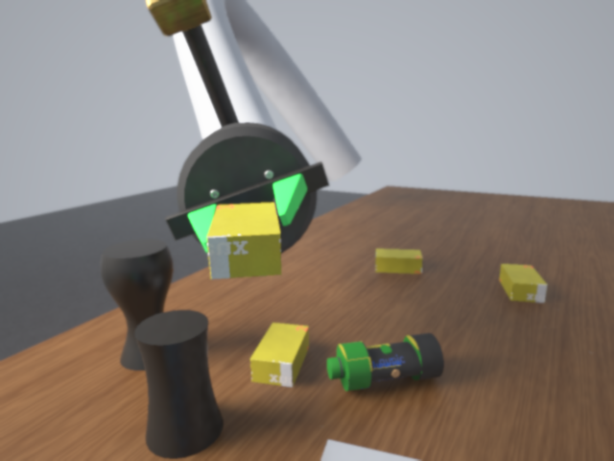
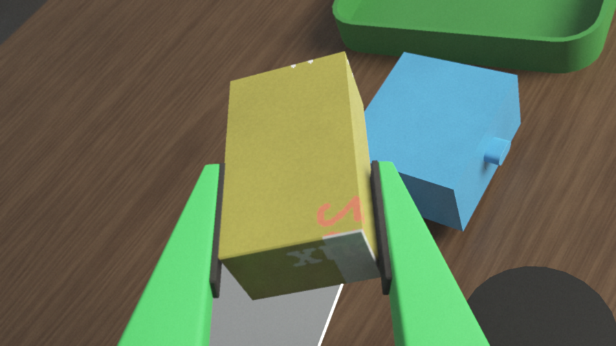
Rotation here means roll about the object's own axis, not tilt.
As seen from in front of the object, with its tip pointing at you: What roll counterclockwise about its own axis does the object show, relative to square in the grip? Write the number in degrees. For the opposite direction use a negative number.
-18
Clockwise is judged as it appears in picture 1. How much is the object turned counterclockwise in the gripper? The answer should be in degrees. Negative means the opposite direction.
-18
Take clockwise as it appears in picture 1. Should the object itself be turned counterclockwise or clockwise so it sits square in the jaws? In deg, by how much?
counterclockwise, 18°
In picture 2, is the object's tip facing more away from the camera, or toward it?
away
